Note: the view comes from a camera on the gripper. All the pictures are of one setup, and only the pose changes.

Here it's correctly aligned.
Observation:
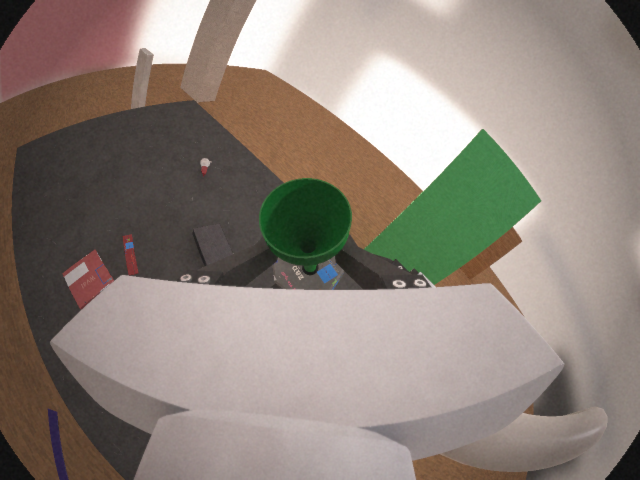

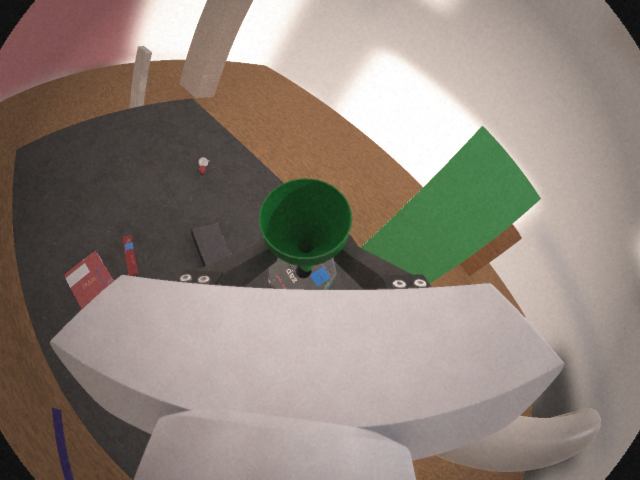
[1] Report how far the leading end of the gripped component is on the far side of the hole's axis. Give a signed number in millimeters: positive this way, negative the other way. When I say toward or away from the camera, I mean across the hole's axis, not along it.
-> 1

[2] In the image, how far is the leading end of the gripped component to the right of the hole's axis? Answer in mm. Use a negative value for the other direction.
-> 3

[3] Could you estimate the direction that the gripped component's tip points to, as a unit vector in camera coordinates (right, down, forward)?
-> [-0.04, 0.42, 0.91]
